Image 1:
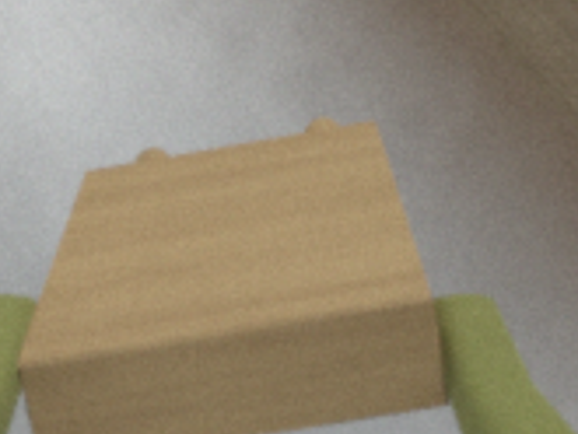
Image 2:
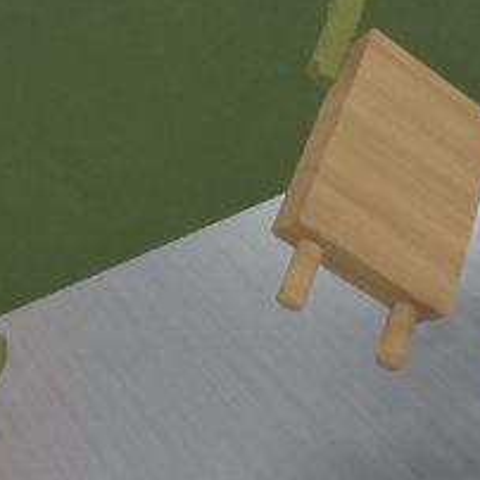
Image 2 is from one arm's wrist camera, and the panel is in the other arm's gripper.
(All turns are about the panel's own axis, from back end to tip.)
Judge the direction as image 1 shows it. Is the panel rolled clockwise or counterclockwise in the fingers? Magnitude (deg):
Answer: 11 degrees counterclockwise

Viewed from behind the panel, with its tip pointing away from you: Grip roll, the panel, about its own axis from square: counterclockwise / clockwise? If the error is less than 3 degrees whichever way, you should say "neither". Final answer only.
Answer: Counterclockwise

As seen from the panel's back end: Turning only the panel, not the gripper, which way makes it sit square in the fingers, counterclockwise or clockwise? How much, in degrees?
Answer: 11 degrees clockwise

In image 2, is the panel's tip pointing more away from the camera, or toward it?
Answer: Toward
